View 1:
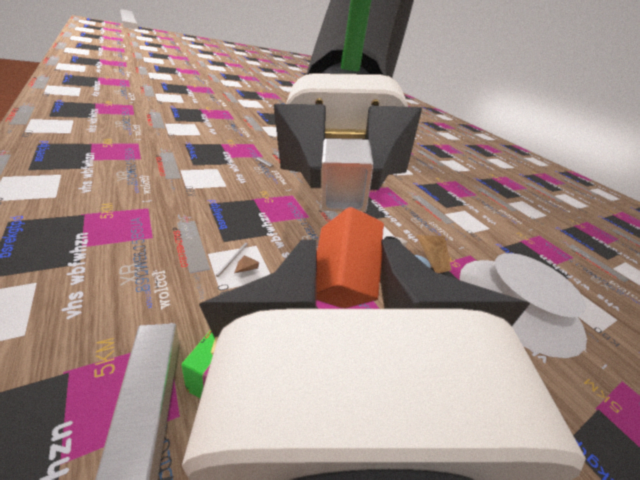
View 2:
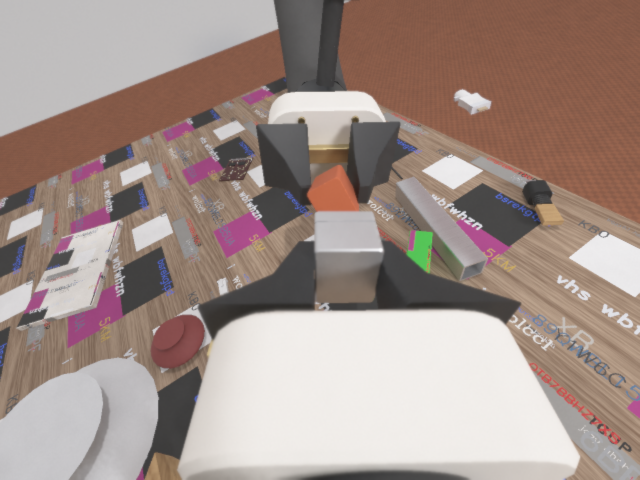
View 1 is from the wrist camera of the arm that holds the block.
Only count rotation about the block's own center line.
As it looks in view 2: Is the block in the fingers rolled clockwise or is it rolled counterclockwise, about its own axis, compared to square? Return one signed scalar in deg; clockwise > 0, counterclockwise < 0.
-29
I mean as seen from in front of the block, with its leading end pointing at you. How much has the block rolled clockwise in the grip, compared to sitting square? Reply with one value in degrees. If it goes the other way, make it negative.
-29
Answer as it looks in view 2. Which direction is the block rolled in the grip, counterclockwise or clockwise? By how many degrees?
counterclockwise, 29°
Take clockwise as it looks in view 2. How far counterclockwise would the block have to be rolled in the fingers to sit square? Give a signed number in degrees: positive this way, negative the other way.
-29
